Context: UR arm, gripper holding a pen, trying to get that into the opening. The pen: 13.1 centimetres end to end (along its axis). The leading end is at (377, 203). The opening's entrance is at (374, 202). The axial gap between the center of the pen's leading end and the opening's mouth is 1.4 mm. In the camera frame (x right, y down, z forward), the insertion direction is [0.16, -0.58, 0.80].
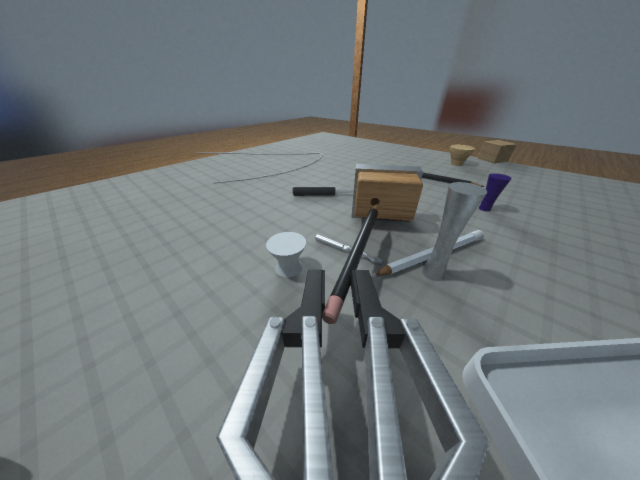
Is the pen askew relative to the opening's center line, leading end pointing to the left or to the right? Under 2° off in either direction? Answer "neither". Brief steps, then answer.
Leading end at (377, 203)
50 mm back along its center line: (365, 232)
If it were straight, that would be at (380, 233)
The difference has a component of 14.9 px to the left
At about 1.37 px/mm, that's 14.9 / 1.37 = 10.9 mm
Its rear end leans asin(10.9 / 50) = 13° that way, so its leading end points to the right
Answer: Right
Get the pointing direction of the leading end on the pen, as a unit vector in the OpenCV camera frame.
[0.37, -0.55, 0.75]
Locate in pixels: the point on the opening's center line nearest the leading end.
(374, 202)
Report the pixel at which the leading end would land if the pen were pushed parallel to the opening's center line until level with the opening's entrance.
(377, 203)
